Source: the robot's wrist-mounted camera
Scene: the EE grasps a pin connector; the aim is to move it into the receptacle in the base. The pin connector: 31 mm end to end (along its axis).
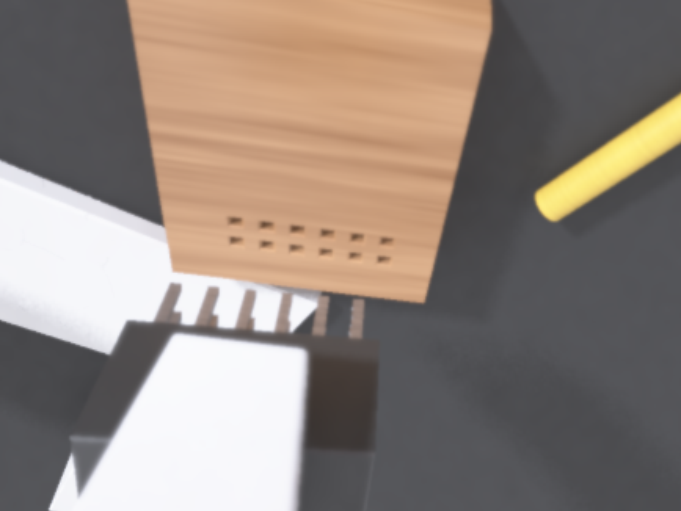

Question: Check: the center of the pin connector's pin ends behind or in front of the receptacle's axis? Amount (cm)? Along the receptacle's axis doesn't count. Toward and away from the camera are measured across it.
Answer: 0.78 cm in front
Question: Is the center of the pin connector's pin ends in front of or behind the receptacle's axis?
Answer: In front
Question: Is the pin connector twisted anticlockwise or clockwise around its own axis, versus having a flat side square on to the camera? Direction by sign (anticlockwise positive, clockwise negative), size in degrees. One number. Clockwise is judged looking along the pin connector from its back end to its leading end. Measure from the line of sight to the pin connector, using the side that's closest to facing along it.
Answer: 8
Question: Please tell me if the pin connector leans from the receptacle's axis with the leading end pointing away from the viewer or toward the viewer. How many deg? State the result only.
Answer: 16 degrees away
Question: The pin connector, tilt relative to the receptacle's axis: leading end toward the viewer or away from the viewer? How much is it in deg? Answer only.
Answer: 16 degrees away
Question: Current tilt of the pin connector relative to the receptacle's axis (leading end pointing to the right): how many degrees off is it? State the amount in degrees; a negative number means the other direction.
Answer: 0
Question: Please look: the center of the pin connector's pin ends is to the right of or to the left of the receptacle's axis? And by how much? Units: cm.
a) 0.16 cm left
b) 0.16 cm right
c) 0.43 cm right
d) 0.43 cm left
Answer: d
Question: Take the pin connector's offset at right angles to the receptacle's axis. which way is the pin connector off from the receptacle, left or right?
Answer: left
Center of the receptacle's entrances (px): (312, 242)
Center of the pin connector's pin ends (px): (268, 309)
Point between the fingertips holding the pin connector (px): (245, 409)
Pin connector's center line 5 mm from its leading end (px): (263, 331)
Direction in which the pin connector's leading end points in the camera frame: [-0.10, -0.53, 0.84]
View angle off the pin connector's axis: 39 degrees
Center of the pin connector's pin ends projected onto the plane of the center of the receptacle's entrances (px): (293, 207)
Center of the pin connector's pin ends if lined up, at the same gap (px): (291, 342)
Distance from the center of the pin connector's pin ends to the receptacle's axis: 0.89 cm
